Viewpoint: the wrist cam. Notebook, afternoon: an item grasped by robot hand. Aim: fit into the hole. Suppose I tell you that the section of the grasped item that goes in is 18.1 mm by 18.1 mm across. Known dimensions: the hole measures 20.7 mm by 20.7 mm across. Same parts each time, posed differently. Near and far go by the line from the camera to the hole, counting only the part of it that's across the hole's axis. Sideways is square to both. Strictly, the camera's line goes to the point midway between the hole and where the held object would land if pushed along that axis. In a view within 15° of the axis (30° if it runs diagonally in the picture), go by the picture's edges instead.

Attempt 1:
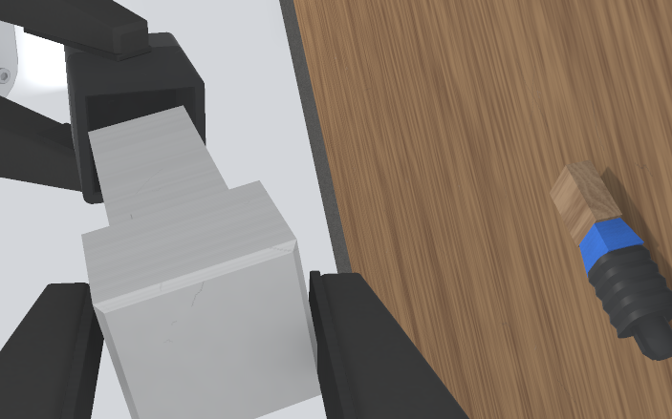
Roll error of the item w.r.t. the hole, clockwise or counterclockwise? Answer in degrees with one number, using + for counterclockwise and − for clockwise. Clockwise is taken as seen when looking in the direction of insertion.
+11
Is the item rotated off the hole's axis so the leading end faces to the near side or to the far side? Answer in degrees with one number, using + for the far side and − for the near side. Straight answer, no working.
0
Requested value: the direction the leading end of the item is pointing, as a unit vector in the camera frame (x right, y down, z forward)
[-0.29, -0.38, 0.88]

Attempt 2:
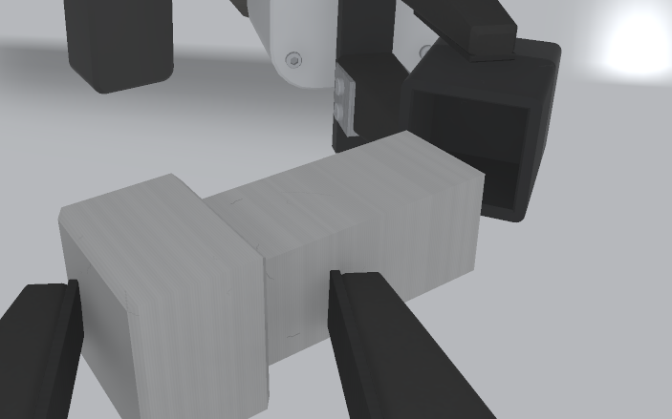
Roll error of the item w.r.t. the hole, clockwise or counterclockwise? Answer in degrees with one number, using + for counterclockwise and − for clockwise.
0
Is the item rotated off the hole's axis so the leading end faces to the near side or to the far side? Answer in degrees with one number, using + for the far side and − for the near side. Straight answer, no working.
-14
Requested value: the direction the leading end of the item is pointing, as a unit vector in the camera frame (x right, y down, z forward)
[0.84, -0.26, 0.47]

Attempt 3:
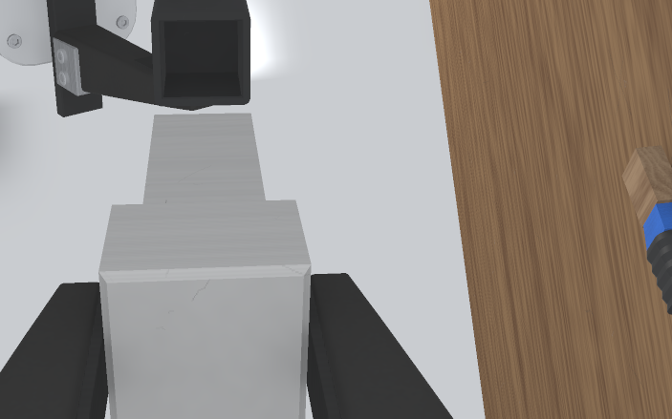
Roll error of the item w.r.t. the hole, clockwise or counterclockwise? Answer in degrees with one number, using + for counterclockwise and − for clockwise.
0
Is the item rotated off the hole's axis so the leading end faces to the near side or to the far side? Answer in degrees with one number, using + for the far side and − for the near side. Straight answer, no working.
0
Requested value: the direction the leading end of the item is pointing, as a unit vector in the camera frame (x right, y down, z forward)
[-0.09, -0.39, 0.92]

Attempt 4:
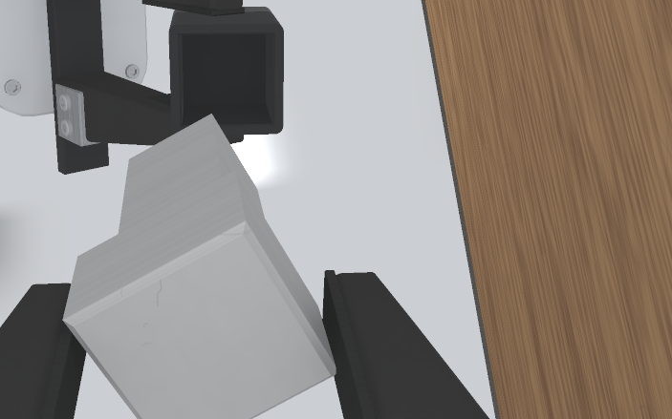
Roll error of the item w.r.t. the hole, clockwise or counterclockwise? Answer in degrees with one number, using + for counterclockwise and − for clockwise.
+29
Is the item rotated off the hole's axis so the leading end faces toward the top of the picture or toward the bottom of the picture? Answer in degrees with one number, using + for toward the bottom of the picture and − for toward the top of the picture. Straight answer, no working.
-3
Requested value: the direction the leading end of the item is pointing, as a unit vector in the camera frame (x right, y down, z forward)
[-0.12, -0.32, 0.94]

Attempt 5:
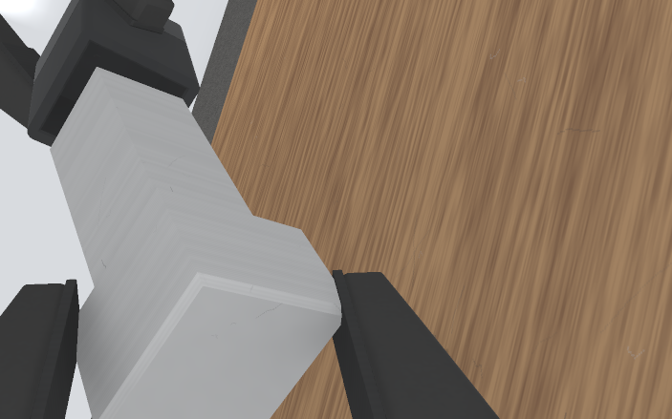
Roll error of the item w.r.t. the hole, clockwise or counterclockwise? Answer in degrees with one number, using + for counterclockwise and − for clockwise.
0
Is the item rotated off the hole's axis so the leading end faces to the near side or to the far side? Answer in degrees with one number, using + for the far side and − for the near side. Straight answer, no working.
-7
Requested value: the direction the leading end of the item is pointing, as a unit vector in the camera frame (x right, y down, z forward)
[-0.39, -0.53, 0.75]

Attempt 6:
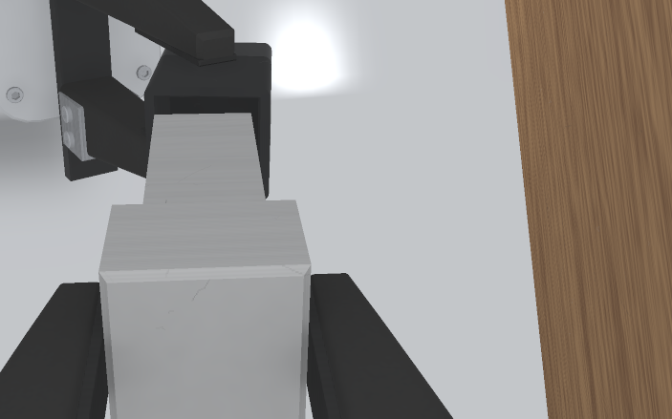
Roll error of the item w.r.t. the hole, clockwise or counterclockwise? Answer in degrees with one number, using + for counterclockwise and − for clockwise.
0
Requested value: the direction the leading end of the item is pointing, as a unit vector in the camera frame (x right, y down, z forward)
[-0.09, -0.39, 0.92]

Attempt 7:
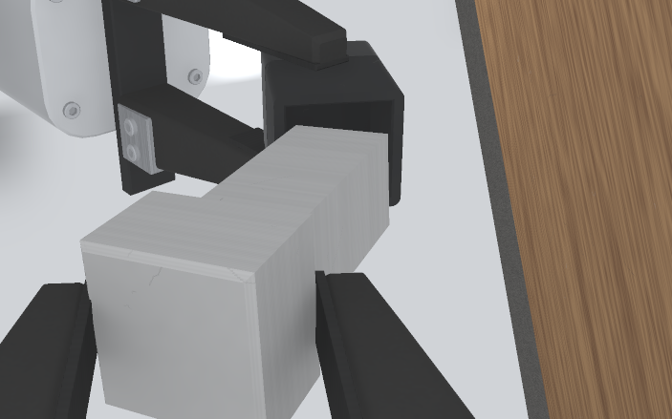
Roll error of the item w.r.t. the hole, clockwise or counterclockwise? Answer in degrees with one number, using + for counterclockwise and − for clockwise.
+3
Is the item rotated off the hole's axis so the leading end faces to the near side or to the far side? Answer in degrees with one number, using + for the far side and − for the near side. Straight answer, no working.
+14
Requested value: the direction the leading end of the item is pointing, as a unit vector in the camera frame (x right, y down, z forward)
[0.44, -0.32, 0.84]

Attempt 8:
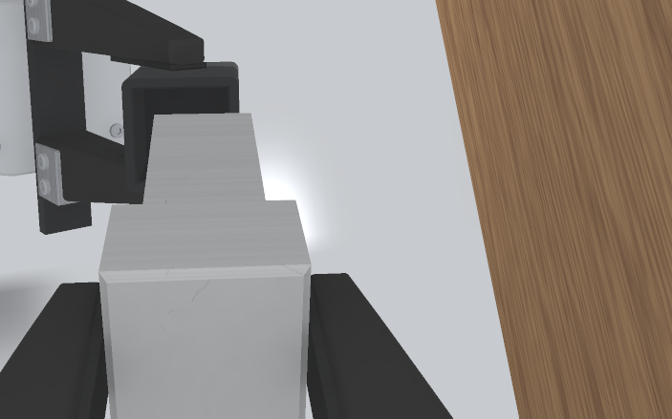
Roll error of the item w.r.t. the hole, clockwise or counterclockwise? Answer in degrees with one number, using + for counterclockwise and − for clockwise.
-1
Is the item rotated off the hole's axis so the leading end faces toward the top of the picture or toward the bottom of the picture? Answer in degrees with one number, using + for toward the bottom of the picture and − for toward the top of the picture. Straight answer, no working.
-12
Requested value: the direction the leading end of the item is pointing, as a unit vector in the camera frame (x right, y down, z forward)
[-0.09, -0.39, 0.92]
